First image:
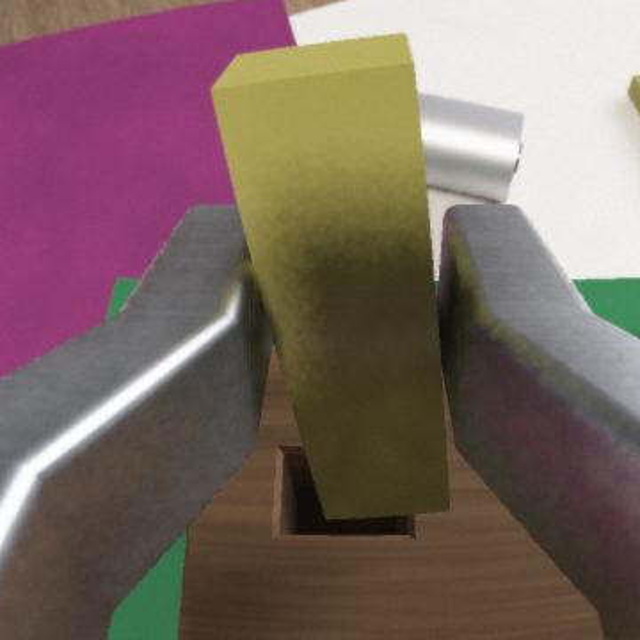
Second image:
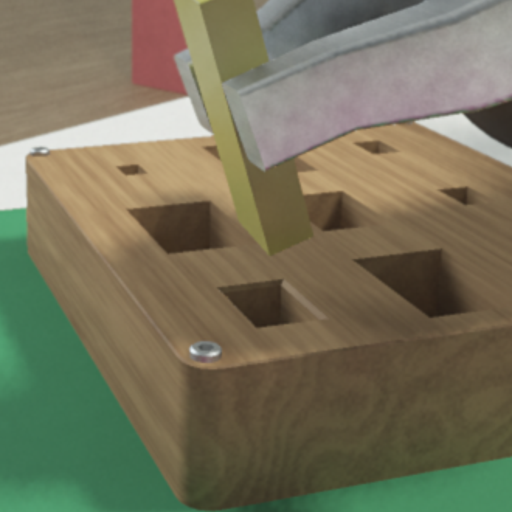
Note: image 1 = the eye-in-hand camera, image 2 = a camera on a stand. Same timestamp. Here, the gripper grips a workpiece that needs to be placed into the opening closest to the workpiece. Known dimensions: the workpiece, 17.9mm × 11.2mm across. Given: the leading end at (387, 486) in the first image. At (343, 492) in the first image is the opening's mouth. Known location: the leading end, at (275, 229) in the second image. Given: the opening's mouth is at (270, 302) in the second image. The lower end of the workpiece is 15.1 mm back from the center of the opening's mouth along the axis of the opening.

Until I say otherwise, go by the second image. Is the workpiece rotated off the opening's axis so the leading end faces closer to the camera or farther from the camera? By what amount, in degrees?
farther, 15.5 degrees

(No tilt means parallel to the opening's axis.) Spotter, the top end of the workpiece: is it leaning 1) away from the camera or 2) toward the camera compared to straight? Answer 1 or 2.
2

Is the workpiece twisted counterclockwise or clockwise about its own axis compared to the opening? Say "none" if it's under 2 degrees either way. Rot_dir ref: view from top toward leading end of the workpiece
none

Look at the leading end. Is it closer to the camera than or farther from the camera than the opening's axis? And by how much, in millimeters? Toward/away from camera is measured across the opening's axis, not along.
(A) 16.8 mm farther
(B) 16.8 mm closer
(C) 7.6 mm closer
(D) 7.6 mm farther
D

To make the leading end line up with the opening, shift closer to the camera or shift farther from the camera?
closer

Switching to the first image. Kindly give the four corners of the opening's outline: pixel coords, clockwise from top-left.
(282, 451), (405, 451), (408, 533), (278, 532)

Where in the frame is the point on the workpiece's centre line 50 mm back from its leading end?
(336, 186)

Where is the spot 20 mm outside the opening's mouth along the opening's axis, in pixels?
(341, 454)

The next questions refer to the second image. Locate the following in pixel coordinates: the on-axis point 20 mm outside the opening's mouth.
(273, 220)

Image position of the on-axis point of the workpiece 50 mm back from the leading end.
(223, 40)

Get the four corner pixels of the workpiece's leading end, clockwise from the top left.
(239, 222), (280, 203), (314, 237), (270, 257)

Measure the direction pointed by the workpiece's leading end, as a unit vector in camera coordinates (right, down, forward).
[0.28, 0.83, 0.49]

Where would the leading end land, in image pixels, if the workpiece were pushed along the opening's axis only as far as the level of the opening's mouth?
(273, 289)

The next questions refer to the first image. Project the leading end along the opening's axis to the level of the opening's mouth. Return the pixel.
(383, 512)

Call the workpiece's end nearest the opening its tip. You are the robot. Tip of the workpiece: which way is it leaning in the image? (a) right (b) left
a

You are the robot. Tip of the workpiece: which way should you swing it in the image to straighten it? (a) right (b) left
b
